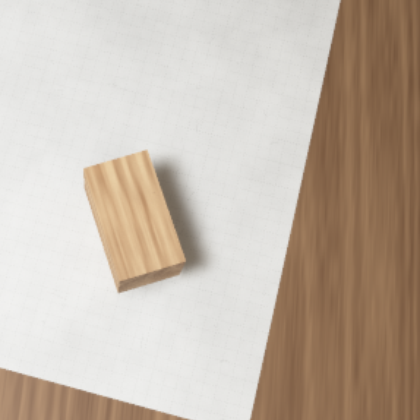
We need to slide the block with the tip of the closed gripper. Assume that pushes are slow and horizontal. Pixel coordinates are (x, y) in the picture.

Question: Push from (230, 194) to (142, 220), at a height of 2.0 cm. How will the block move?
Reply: It slides along with almost no turn.
